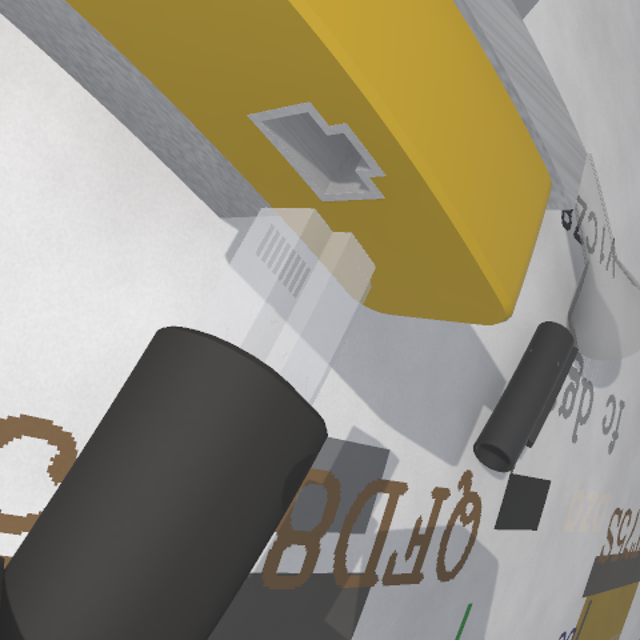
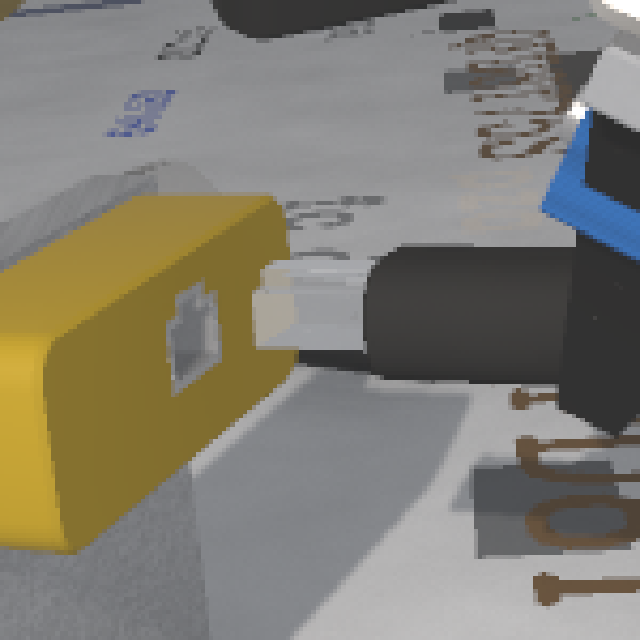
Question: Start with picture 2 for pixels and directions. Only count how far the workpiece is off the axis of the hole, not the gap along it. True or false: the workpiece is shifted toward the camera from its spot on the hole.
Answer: False
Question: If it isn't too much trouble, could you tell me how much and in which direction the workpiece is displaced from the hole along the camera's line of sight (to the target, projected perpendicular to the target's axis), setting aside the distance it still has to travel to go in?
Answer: 1.2 mm away from the camera
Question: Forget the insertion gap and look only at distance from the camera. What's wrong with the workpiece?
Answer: Too far from the camera.
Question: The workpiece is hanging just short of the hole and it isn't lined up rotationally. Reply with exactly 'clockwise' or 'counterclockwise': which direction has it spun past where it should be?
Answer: clockwise
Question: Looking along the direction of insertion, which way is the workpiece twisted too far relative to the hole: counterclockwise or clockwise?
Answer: clockwise
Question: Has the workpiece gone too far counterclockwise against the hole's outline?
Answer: No
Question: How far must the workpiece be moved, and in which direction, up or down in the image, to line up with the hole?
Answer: 4.3 mm down
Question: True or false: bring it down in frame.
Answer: True
